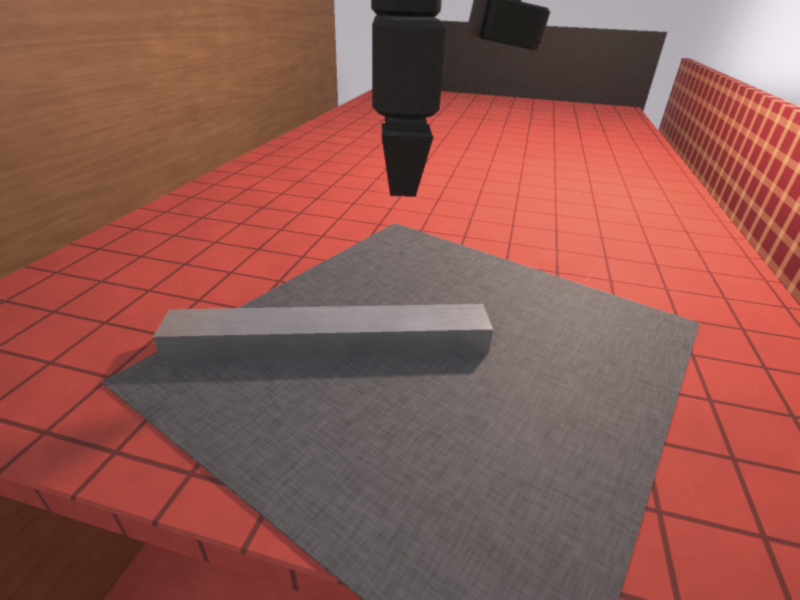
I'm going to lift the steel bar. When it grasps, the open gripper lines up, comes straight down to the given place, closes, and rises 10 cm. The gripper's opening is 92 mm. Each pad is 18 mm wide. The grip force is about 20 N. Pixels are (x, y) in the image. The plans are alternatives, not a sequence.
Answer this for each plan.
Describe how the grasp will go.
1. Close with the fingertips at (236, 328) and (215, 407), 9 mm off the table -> A finger hits the steel bar on the way in.
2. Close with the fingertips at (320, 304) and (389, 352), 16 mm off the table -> It slips out of the fingers as they lift.
